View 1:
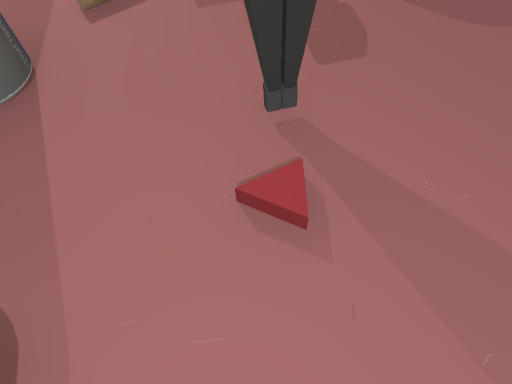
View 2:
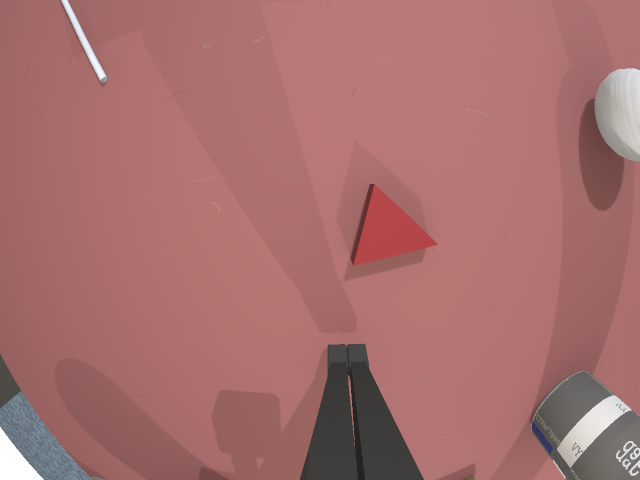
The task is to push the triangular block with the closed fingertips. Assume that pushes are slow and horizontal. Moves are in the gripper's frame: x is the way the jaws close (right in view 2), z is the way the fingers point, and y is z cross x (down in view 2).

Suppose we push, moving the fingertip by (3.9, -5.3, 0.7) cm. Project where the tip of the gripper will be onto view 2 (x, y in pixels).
(436, 238)

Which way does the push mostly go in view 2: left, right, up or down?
up

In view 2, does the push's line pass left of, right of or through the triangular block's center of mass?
Right of it

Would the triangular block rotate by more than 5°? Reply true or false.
true
